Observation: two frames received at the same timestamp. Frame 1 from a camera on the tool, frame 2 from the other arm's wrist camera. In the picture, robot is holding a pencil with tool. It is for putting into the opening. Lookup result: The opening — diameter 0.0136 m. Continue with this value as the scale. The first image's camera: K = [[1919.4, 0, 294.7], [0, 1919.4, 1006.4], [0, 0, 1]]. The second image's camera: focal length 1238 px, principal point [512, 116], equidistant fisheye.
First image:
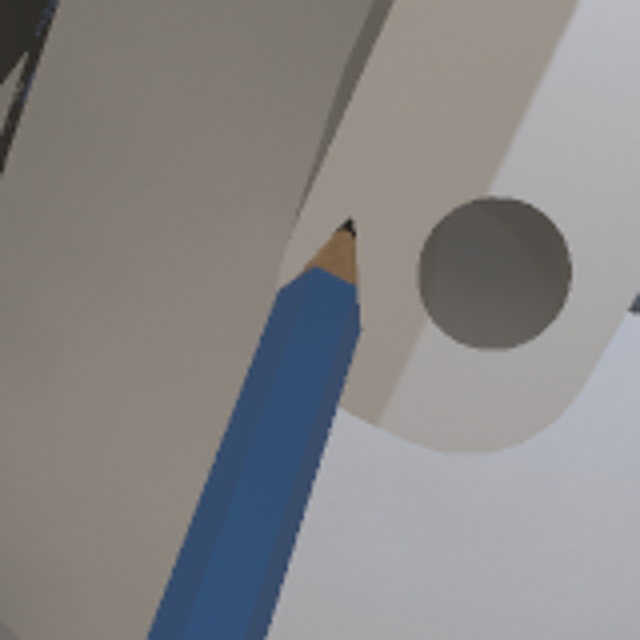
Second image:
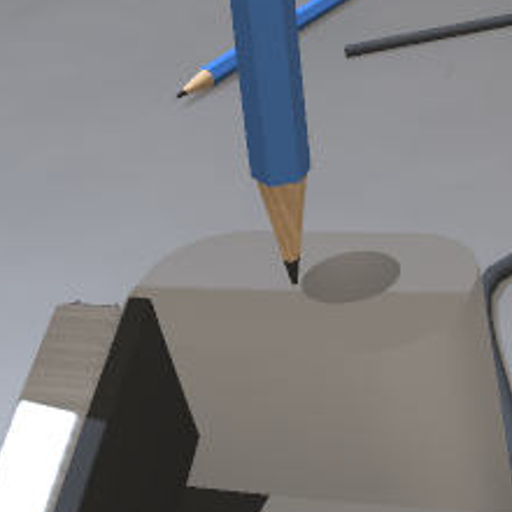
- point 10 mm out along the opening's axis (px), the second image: [337, 210]
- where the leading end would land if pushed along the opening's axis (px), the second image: [306, 333]
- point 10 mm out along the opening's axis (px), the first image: [489, 320]
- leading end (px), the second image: [294, 283]
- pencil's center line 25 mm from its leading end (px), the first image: [299, 370]
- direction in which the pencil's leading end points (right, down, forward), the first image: [0.17, -0.72, 0.67]
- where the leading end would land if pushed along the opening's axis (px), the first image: [358, 192]
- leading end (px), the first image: [350, 222]
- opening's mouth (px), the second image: [350, 276]
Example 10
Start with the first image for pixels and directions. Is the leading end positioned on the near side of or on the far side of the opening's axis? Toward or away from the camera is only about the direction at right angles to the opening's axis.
near side
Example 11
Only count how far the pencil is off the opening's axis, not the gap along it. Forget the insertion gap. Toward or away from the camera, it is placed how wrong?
Too much toward the camera
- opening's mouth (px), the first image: [494, 275]
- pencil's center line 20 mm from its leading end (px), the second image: [277, 136]
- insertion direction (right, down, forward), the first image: [0.12, -0.66, 0.74]
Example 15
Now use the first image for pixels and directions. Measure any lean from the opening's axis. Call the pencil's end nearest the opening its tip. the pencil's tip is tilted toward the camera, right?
yes
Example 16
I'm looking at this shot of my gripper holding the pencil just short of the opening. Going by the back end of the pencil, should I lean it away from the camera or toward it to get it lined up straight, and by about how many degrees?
Toward the camera, 5°
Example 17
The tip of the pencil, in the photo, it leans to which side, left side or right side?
right
